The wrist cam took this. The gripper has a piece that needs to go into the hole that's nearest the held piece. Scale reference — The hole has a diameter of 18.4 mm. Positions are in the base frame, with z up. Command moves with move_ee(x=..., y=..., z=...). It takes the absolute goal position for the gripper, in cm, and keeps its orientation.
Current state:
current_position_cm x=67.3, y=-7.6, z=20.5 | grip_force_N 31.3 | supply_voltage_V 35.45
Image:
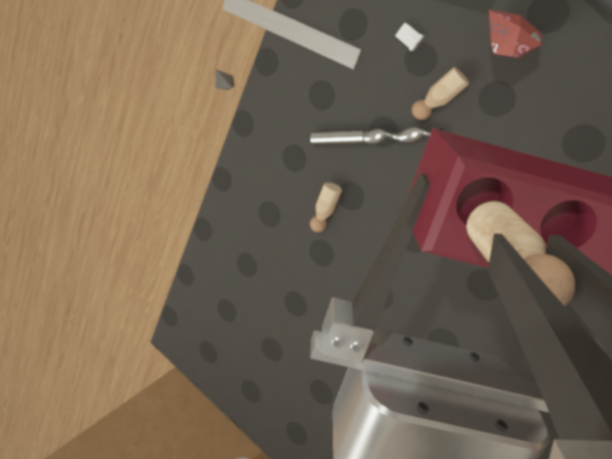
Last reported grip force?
31.3 N
